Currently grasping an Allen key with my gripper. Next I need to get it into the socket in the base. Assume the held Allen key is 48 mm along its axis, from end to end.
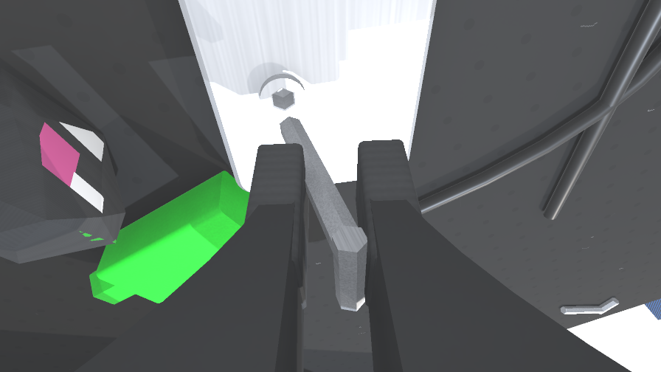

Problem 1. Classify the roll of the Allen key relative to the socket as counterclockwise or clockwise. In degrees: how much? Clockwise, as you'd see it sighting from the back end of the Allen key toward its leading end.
0 degrees
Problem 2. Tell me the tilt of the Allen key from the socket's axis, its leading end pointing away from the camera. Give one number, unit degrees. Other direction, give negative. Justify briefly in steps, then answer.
Leading end at (289, 125)
30 mm back along its center line: (323, 195)
If it were straight, that would be at (300, 207)
The difference has a component of 6.6 px towards the camera
At about 3.27 px/mm, that's 6.6 / 3.27 = 2.0 mm
Its back end leans asin(2.0 / 30) = 4° that way, so its leading end points away from the camera
Answer: 4
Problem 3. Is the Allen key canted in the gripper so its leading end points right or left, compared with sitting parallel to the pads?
left
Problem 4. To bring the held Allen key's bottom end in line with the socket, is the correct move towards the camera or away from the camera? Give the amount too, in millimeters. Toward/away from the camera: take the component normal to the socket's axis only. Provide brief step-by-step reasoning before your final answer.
Leading end at (289, 125), socket at (283, 99)
Gap along the axis ≈ 11.8 mm
Pushed straight in, it lands at (287, 103)
Its miss has a component of 3.9 px away from the camera
Scale that way ≈ 3.04 px/mm
Offset = 3.9 / 3.04 = 1.3 mm
Answer: towards, 1.3 mm
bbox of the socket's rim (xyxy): [272, 89, 294, 109]
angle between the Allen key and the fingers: 19 degrees
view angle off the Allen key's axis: 32 degrees
